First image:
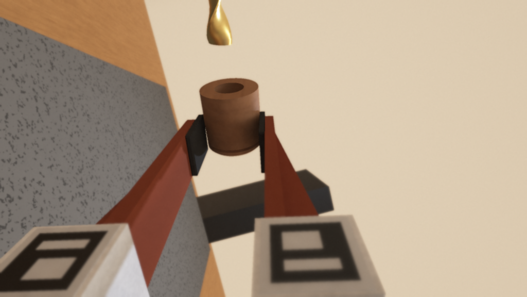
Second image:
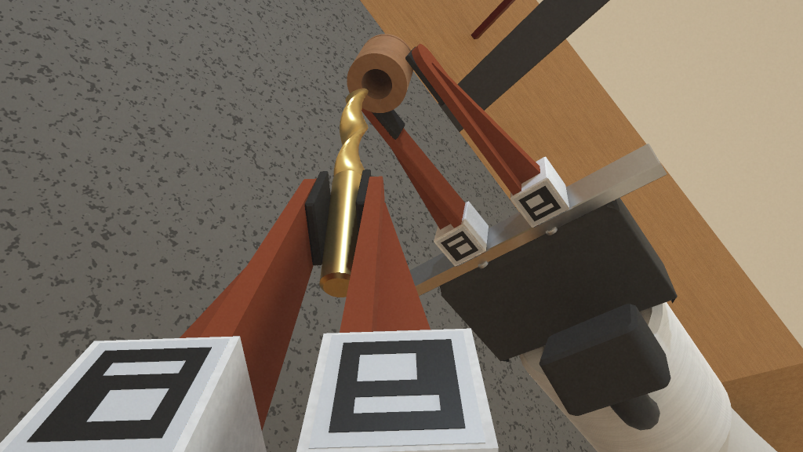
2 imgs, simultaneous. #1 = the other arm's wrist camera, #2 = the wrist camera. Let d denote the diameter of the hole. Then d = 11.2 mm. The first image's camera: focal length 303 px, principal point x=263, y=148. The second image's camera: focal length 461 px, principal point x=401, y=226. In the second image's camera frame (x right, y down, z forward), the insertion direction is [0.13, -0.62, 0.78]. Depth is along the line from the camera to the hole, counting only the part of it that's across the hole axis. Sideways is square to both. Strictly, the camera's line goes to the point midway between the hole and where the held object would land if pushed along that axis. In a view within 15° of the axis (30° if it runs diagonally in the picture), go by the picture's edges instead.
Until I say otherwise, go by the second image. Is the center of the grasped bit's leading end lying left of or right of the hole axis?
Left

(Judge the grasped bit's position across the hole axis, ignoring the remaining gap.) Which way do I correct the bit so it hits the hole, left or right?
right

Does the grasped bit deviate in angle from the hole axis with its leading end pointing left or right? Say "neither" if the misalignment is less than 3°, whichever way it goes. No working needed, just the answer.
Left

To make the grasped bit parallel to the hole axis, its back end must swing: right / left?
Left

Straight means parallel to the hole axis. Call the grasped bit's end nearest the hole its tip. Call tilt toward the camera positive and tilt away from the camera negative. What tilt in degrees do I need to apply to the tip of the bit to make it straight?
-3°

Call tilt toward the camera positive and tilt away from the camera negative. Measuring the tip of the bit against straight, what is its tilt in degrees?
+3°
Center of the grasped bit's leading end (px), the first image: x=220, y=43
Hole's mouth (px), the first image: x=228, y=87
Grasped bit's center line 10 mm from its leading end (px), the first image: x=216, y=14
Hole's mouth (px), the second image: x=376, y=84
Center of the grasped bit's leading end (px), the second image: x=356, y=95
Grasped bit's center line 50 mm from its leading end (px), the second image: x=347, y=199
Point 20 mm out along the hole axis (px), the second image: x=366, y=107
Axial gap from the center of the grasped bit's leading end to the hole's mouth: 15 mm
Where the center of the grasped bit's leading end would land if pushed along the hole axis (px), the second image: x=365, y=78
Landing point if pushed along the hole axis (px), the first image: x=225, y=84
